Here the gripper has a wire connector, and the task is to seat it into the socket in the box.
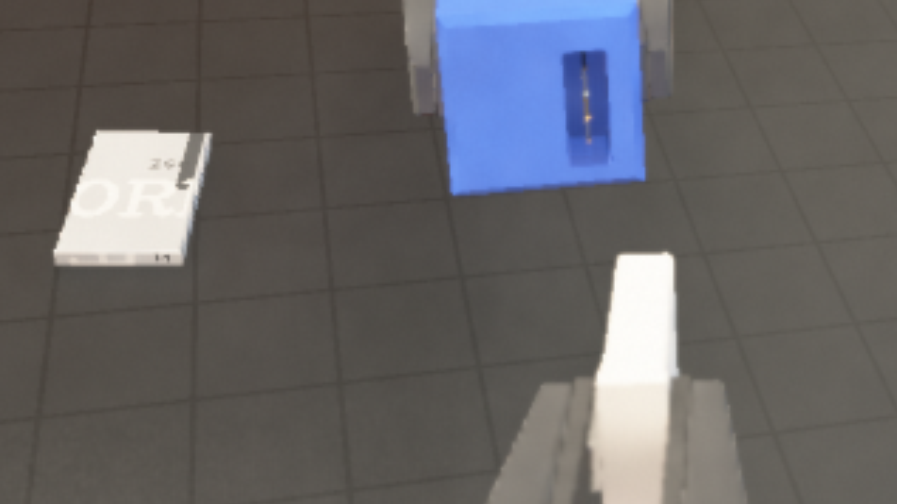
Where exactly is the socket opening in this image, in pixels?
(587, 109)
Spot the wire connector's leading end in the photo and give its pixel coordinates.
(648, 324)
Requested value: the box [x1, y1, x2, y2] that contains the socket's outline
[561, 49, 612, 168]
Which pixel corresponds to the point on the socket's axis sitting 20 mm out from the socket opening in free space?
(593, 164)
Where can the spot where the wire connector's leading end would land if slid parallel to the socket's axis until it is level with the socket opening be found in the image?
(617, 123)
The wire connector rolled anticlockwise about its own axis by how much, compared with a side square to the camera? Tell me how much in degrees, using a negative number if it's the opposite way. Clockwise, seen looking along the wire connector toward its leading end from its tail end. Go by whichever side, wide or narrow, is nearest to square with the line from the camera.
7
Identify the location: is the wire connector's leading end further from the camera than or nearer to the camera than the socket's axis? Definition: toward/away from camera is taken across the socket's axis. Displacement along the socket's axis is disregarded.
Further
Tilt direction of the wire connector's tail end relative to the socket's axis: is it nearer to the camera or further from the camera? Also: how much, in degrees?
1° nearer
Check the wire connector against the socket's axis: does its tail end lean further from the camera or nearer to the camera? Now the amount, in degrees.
1° nearer
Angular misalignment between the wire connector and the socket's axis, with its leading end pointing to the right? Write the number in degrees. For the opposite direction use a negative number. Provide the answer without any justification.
7
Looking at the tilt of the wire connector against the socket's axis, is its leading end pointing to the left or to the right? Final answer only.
Right
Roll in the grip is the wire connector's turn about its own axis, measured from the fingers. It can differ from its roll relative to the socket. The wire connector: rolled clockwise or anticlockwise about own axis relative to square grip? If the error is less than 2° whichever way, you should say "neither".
neither
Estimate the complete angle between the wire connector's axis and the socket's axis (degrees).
8
